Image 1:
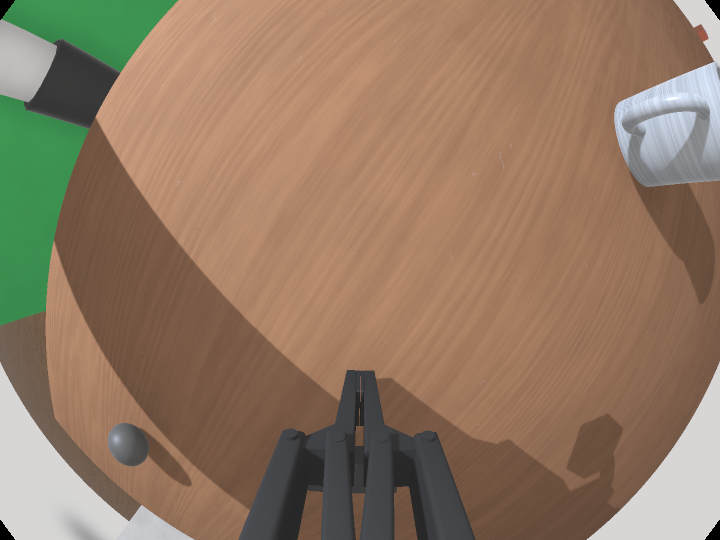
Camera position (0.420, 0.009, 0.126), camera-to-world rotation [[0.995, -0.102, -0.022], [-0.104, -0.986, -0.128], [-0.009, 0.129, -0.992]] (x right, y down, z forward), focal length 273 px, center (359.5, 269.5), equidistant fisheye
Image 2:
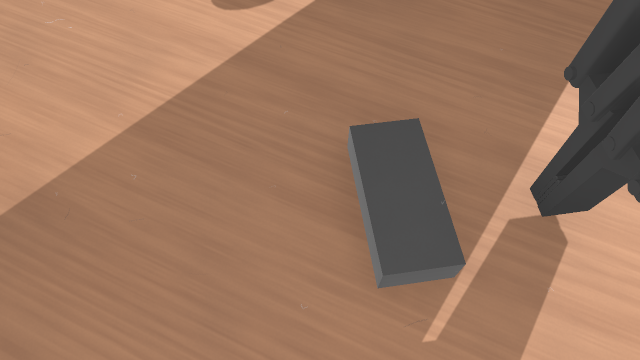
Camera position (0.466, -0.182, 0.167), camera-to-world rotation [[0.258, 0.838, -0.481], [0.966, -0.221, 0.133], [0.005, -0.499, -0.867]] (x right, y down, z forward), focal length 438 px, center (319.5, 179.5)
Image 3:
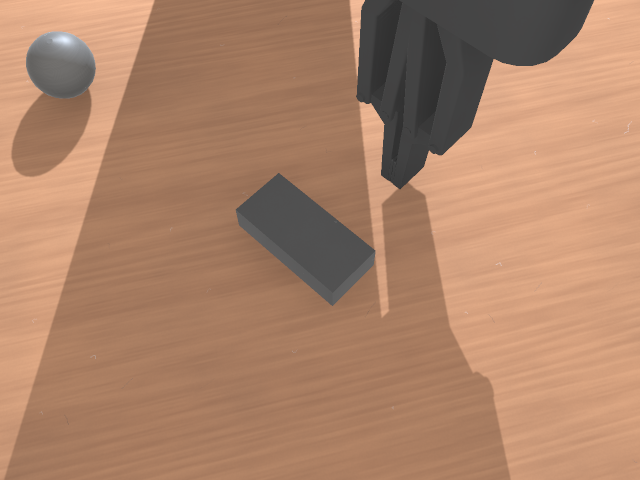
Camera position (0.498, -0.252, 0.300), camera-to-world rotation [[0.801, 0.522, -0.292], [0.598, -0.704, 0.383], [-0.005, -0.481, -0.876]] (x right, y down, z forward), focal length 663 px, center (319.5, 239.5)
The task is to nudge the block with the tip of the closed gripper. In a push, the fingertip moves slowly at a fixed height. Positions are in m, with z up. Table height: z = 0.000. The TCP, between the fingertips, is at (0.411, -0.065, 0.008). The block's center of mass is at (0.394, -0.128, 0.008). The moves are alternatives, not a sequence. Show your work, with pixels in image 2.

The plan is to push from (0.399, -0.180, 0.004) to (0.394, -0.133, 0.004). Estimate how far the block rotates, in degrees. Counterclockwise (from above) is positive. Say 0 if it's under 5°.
Center of mass: (399, 198)
Path: (278, 243) to (386, 204)
Looking along the push, its line passes 0.001 m left of the center of mass.
That leaves almost no lever to turn it.
Answer: 0

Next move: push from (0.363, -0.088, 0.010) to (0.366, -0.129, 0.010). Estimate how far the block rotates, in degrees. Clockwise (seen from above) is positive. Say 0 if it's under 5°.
Center of mass: (399, 198)
Path: (458, 117) to (375, 140)
Looking along the push, its line passes 0.028 m right of the center of mass.
Pushing on the right turns it counterclockwise.
Answer: -36

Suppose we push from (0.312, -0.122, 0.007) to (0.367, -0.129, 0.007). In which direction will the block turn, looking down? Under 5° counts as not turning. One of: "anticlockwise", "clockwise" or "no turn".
Center of mass: (399, 198)
Path: (353, 56) to (376, 146)
Looking along the push, its line passes 0.004 m right of the center of mass.
That leaves almost no lever to turn it.
Answer: no turn
